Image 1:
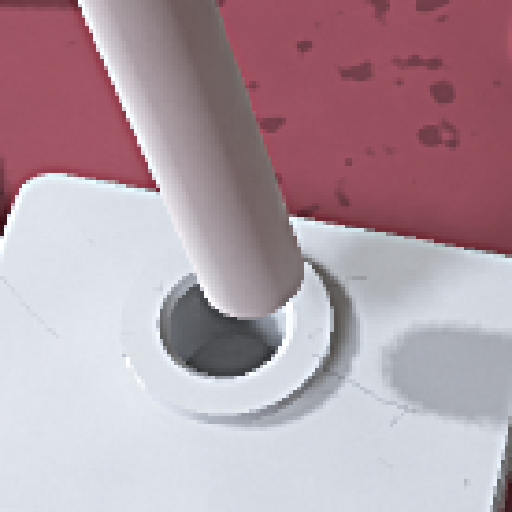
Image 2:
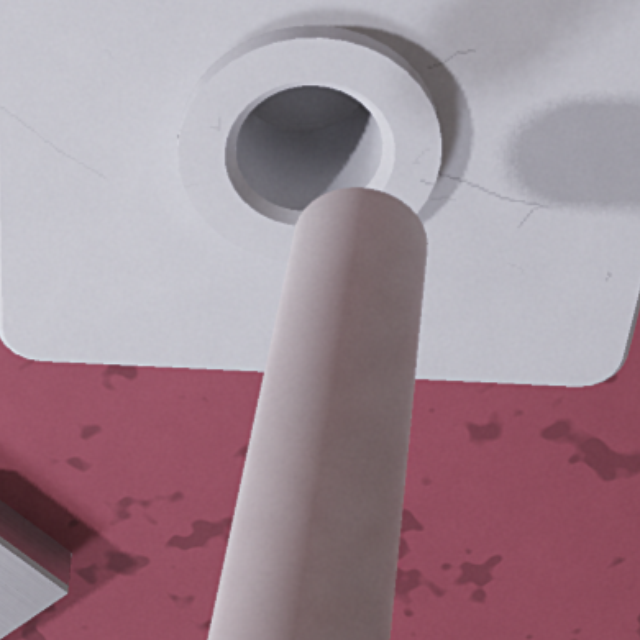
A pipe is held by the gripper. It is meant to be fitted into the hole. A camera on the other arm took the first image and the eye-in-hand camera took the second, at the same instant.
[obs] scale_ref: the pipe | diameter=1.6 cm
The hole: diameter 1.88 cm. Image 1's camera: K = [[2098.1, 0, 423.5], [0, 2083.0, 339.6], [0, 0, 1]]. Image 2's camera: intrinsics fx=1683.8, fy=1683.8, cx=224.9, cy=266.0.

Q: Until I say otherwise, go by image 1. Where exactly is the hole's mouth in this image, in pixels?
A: (226, 321)
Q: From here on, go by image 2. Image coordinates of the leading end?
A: (360, 243)
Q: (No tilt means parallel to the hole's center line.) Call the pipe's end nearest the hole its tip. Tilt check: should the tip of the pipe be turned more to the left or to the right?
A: left
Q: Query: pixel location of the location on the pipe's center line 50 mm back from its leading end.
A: (314, 542)
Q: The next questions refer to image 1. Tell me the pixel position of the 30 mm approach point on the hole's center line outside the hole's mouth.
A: (213, 221)
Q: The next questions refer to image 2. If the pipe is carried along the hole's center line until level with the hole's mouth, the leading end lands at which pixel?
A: (351, 162)
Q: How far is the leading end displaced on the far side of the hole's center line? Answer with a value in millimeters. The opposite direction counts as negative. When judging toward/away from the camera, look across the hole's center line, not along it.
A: 1.7
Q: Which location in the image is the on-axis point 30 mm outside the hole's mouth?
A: (319, 295)
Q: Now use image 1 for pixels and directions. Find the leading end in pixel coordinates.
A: (252, 273)
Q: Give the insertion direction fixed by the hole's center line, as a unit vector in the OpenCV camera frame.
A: [-0.02, 0.48, 0.88]
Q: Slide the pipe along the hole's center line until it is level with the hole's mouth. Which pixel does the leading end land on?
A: (258, 331)
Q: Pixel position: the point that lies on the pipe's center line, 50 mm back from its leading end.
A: (176, 75)
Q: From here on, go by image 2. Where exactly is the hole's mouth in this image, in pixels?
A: (309, 155)
